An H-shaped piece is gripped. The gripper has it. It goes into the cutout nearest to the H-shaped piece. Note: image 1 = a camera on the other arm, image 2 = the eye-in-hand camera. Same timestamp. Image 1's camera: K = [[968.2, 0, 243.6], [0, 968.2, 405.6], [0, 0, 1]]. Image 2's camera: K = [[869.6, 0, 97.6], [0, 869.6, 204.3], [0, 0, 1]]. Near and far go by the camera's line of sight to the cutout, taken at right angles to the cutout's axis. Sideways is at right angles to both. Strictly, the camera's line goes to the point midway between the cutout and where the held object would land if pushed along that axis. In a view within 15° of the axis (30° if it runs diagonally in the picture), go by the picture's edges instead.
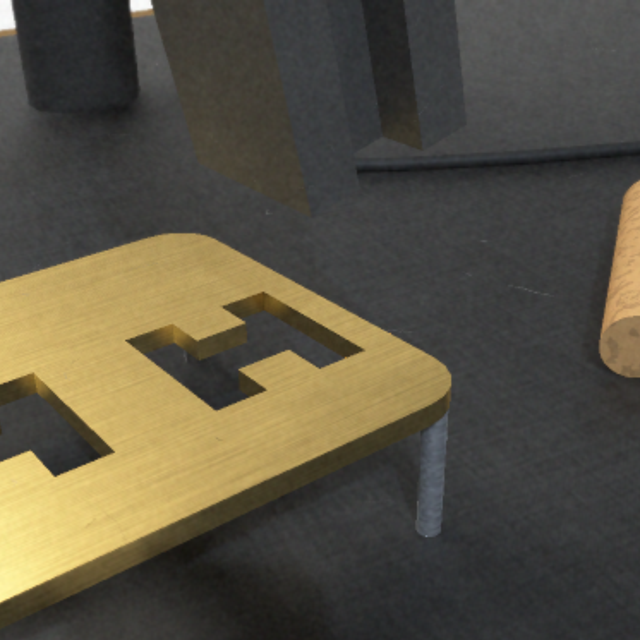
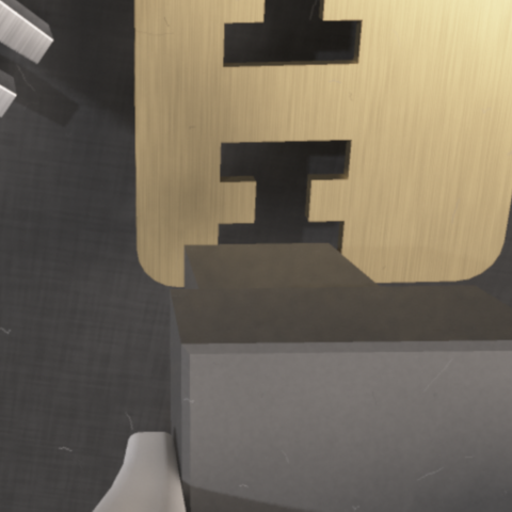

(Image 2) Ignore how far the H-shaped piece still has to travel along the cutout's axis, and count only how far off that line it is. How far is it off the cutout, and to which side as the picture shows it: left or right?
17.3 mm to the left
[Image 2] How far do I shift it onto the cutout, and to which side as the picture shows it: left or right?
17.3 mm to the right
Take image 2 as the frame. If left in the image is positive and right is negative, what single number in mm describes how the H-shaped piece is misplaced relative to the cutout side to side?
+17.3 mm
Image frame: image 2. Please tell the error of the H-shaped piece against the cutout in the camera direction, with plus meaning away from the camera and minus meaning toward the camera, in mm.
+5.0 mm
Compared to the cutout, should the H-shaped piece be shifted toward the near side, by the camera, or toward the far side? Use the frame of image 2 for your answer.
Toward the near side, 5.0 mm.
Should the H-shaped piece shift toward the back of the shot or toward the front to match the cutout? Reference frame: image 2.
Toward the front
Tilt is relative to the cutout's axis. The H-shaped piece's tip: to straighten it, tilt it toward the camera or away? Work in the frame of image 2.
Toward, by 13°.
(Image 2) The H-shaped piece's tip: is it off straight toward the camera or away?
Away, by 13°.
